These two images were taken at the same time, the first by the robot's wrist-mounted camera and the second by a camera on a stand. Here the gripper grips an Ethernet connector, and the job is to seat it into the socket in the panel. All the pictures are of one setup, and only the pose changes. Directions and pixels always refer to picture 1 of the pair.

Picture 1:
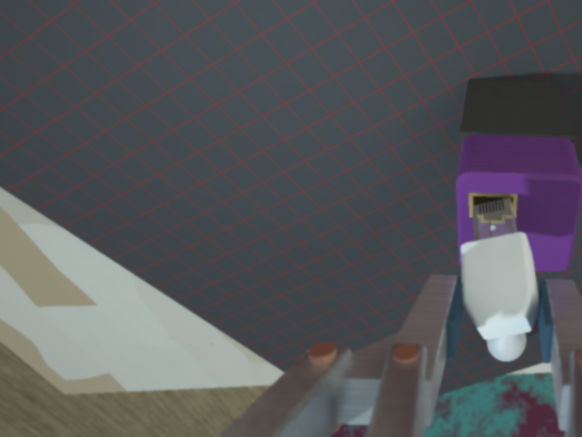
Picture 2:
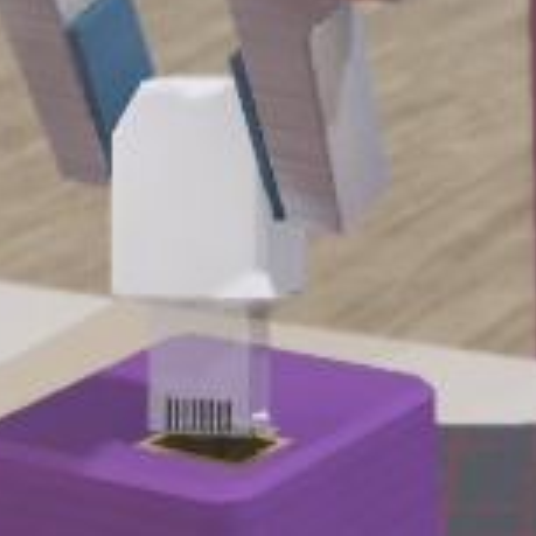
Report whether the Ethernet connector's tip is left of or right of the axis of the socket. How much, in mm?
Right, 0.2 mm
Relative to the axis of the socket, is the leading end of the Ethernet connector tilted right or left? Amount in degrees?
Left, 5 deg
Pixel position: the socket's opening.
(492, 205)
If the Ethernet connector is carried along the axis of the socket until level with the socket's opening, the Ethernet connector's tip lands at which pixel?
(493, 205)

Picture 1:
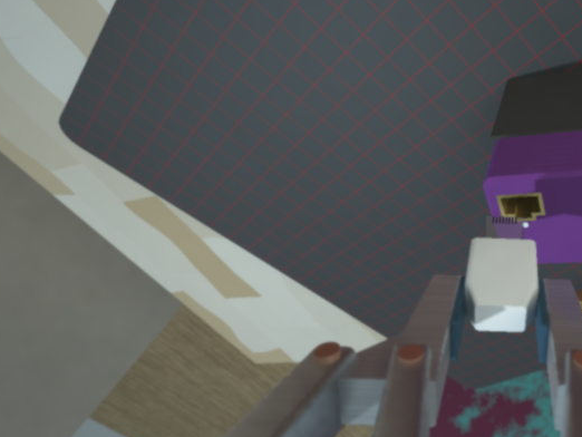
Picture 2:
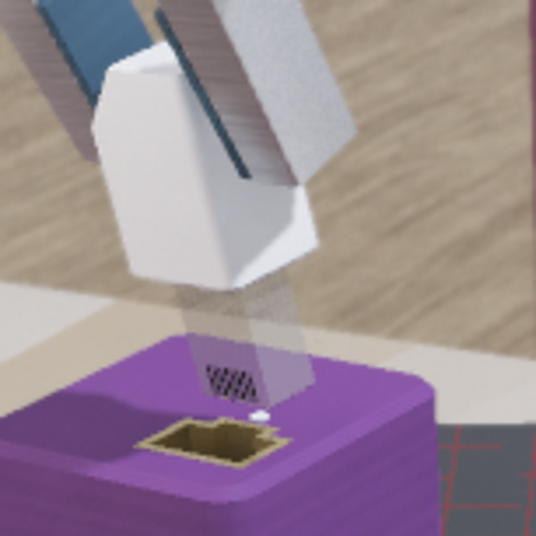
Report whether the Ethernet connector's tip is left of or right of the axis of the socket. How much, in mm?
Left, 4.2 mm
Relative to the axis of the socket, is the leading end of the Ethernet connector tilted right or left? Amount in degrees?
Left, 5 deg
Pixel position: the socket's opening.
(520, 205)
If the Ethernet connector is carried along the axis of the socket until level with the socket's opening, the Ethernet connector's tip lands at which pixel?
(507, 210)

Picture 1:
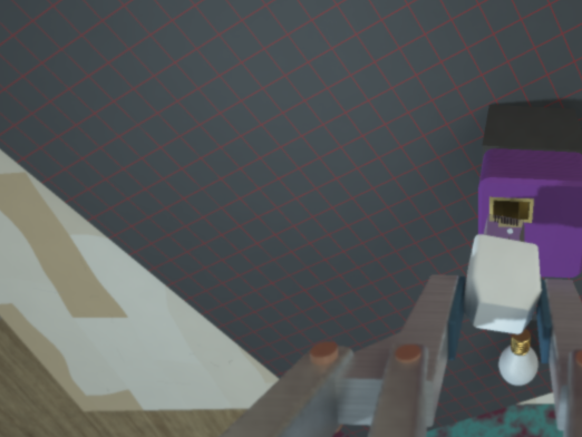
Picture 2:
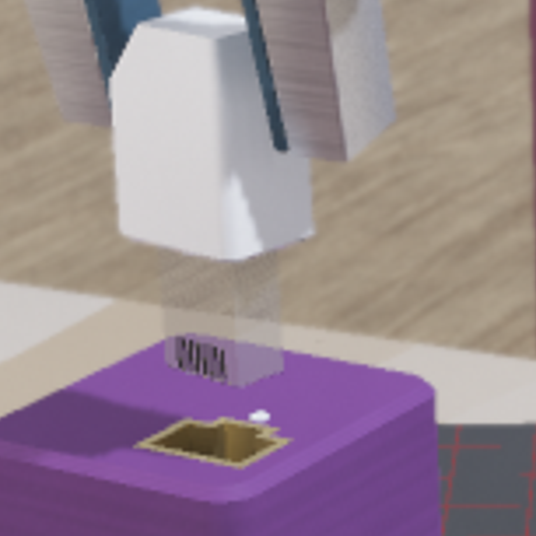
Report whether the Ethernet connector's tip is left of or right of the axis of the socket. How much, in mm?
Left, 2.1 mm
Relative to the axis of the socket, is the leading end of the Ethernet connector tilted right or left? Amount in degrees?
0 deg
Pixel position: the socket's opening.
(511, 210)
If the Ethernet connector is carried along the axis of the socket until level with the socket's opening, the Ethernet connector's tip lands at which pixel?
(504, 209)

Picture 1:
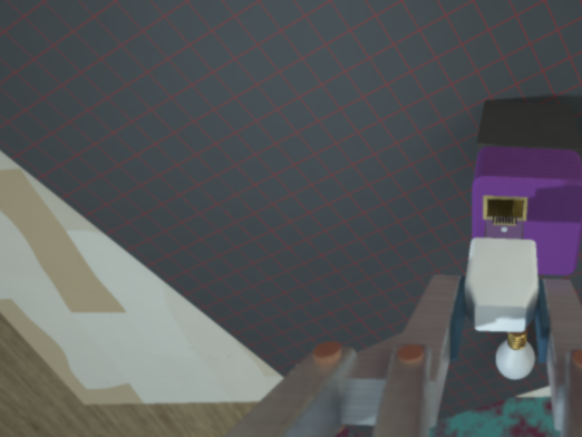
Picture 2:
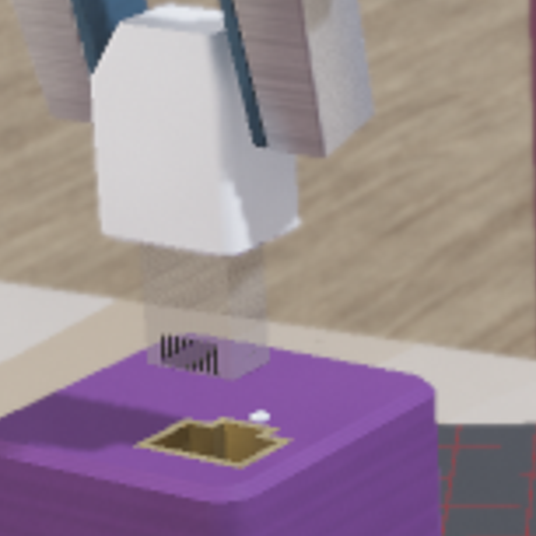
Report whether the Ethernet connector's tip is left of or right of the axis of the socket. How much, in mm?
0.0 mm
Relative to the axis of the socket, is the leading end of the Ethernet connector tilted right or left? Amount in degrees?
0 deg
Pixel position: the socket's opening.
(505, 208)
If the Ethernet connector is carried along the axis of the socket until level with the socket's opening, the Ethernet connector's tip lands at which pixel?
(505, 208)

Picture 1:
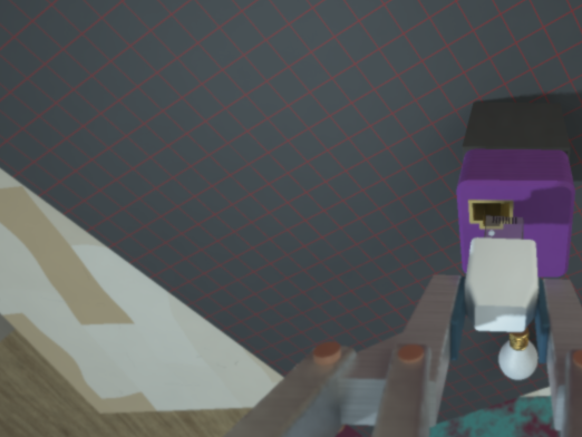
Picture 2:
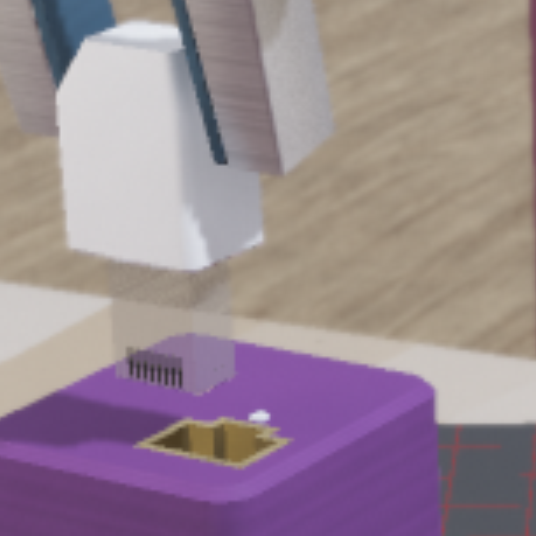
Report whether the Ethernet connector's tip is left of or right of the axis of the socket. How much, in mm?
Right, 4.6 mm
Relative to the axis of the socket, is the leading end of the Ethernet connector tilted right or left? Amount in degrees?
0 deg
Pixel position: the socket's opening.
(491, 212)
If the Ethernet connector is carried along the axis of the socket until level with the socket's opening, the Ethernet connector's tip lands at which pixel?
(505, 212)

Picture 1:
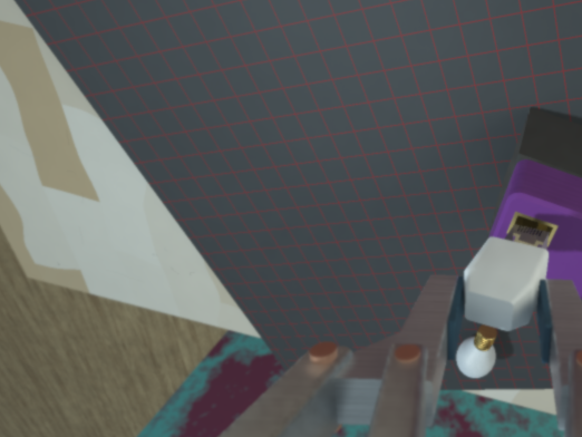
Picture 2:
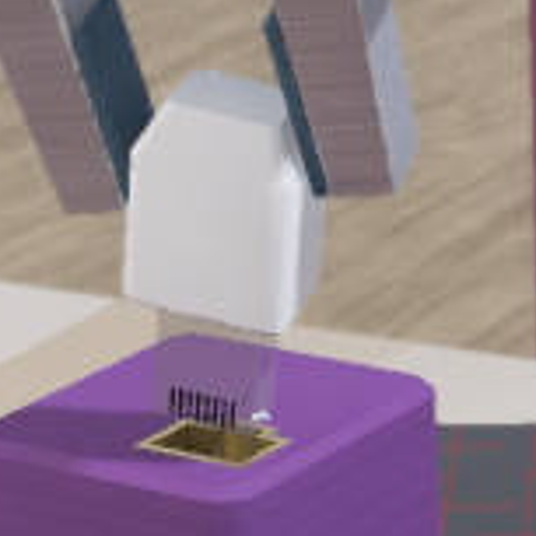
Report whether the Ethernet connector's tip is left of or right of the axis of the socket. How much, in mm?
Left, 0.1 mm
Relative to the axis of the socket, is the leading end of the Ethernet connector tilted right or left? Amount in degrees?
Right, 11 deg
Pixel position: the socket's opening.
(531, 229)
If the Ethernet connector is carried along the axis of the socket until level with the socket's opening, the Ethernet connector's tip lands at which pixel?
(531, 229)
